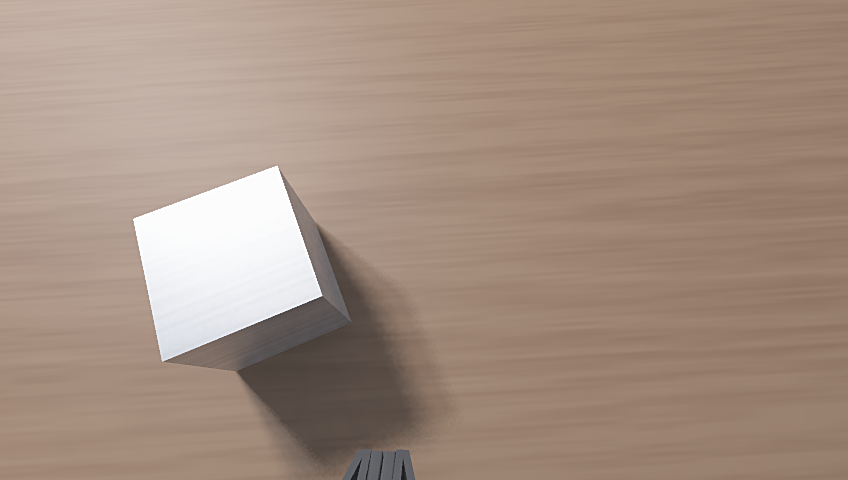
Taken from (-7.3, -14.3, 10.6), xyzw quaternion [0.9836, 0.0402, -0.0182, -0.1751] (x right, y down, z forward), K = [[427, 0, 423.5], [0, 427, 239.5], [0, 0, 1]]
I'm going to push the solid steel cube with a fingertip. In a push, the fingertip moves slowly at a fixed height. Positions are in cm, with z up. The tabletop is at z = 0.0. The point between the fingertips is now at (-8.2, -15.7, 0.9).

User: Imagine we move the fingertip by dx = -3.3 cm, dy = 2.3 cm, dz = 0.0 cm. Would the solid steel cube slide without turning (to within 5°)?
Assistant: No.

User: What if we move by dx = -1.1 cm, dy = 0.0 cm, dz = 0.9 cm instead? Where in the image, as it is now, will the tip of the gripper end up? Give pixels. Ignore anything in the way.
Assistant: (321, 466)
